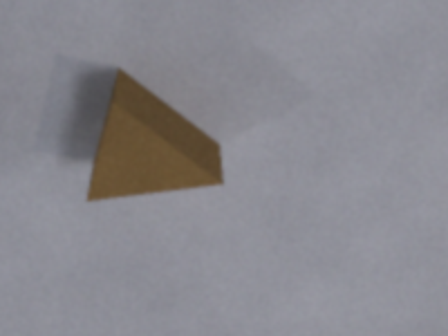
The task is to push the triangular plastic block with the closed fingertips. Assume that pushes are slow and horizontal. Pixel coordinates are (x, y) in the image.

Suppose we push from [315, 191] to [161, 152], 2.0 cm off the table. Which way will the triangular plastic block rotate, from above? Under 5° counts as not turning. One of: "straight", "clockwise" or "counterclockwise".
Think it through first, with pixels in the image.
In the image, it goes mostly left.
The center of mass is at [142, 143].
The push's line passes through the center of mass.
Pushing left, through the center of mass, slides it with almost no turn.
Answer: straight
